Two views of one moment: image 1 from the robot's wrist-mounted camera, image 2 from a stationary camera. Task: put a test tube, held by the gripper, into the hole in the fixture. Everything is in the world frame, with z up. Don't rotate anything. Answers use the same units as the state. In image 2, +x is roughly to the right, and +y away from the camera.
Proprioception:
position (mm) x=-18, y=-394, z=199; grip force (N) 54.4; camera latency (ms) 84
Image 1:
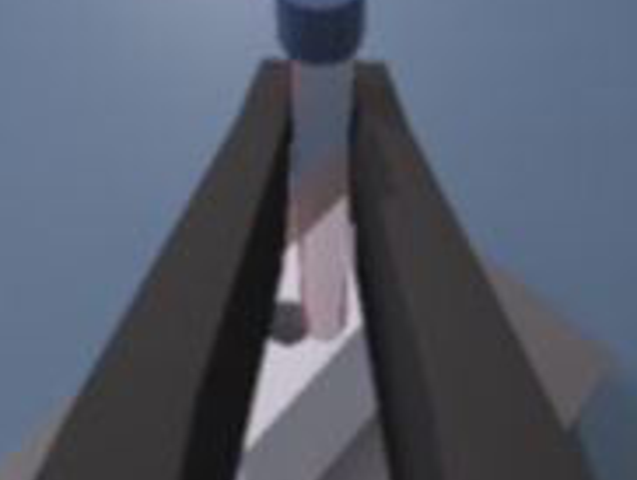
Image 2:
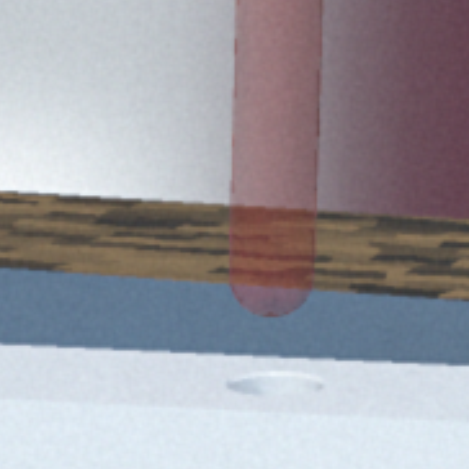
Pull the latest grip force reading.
54.4 N
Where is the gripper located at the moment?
x=-18, y=-394, z=199
